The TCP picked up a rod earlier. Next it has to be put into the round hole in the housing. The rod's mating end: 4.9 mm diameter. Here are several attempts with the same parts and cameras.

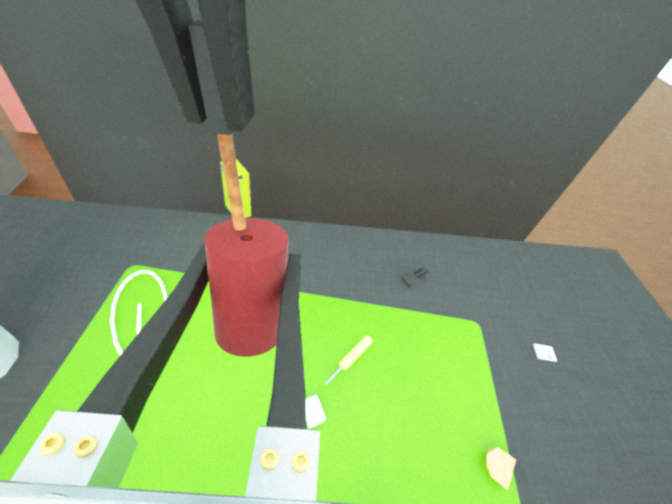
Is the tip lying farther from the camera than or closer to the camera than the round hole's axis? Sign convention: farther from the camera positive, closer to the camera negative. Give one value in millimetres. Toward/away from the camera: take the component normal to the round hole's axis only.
3.8
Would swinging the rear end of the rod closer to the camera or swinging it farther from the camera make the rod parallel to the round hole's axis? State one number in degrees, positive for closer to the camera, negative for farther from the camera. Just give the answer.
-7.6
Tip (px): [240, 226]
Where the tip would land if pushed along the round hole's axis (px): [240, 232]
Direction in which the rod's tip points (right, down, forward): [-0.05, 0.75, 0.66]

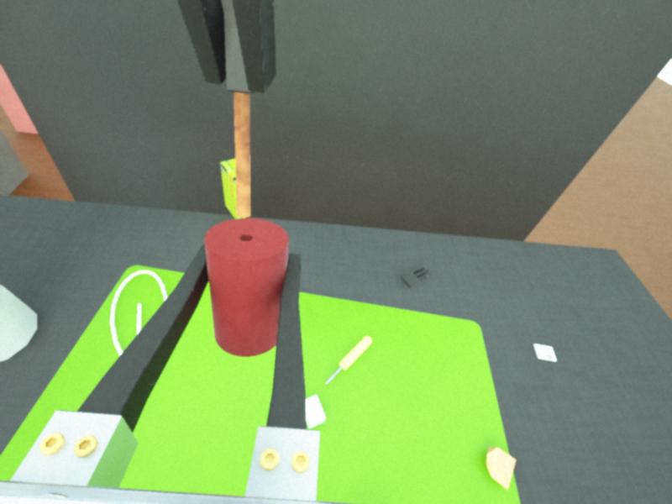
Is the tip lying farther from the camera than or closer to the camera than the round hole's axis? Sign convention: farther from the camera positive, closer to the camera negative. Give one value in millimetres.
-9.4
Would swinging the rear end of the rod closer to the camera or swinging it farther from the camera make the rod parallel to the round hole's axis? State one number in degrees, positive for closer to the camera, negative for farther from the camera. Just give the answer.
6.9
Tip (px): [243, 214]
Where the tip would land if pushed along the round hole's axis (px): [244, 249]
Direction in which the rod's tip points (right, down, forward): [-0.10, 0.89, 0.44]

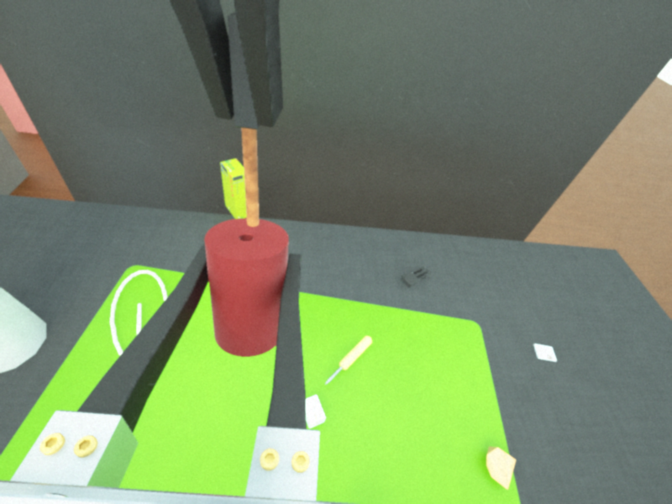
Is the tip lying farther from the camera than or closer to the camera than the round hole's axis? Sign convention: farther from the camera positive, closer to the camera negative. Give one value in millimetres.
1.8
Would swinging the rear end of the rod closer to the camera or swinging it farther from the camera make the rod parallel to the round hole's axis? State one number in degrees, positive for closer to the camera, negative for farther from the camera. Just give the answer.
-8.2
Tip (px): [252, 223]
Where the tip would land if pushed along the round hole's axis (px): [253, 234]
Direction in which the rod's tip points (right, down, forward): [-0.12, 0.75, 0.65]
